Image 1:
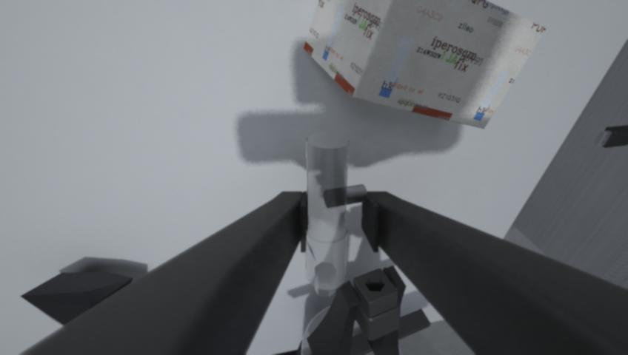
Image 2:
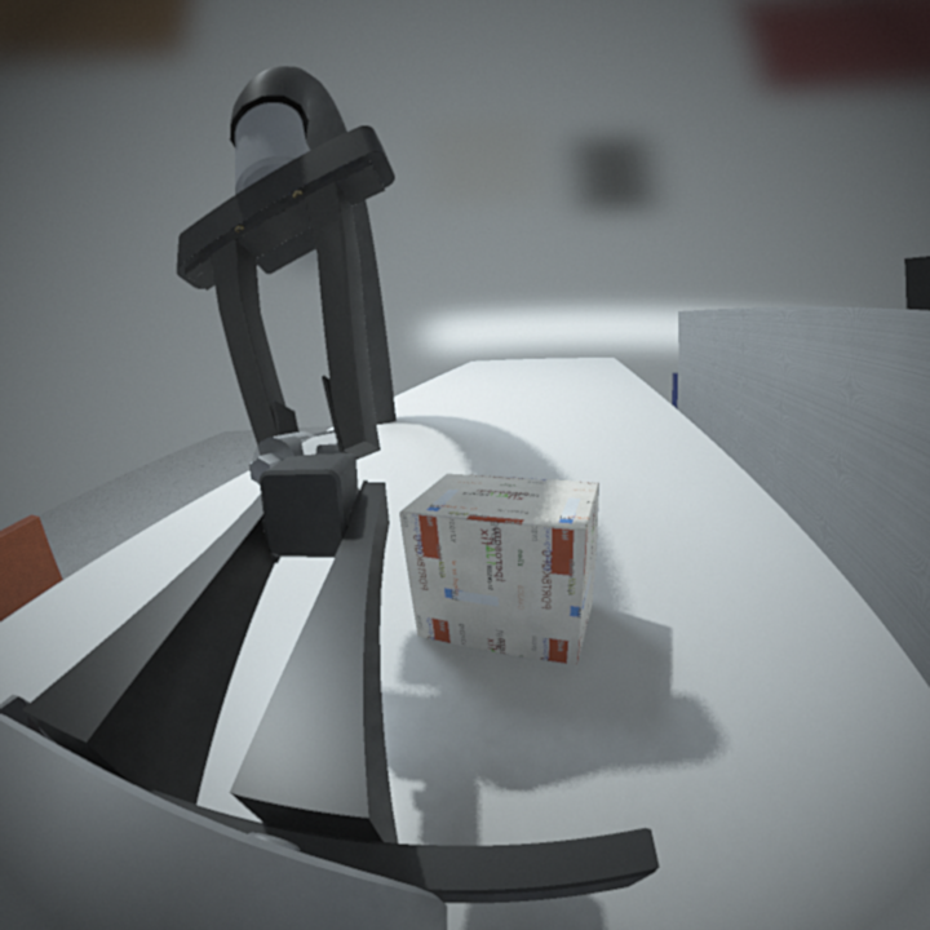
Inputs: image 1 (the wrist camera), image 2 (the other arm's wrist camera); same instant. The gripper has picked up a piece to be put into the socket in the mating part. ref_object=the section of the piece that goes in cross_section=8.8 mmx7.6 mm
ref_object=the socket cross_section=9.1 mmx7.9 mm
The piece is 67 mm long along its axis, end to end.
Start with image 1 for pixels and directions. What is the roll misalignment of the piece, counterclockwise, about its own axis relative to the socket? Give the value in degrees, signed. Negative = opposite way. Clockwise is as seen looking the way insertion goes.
-3.1
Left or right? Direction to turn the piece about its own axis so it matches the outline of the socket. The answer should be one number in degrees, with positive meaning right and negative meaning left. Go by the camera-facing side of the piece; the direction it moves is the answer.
+3.1
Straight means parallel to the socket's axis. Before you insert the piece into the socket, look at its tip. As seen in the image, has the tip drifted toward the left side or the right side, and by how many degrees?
The left side, 5.4 degrees
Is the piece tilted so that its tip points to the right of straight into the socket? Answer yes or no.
no
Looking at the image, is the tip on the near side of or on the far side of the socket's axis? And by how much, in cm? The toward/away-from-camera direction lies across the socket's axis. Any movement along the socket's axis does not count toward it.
1.08 cm to the near side
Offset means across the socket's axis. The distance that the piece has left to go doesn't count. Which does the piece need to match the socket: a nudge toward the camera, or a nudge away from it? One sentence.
It needs a nudge away from the camera.
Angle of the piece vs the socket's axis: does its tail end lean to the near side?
No
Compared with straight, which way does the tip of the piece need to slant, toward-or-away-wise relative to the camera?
Away from the camera
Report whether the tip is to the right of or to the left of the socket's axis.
Left
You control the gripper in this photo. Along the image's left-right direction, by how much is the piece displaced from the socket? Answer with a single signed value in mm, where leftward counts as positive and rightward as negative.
+21.7 mm
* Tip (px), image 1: (324, 290)
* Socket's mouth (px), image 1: (374, 284)
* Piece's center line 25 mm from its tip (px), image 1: (325, 241)
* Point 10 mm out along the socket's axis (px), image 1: (374, 268)
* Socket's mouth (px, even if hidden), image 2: (330, 484)
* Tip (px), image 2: (259, 471)
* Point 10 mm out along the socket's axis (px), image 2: (339, 475)
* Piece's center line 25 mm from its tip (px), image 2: (297, 460)
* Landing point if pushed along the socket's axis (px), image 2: (245, 480)
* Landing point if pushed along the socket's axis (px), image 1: (326, 306)
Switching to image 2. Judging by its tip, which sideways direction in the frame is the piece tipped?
Left
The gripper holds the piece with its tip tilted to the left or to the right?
The tip is tilted to the left.
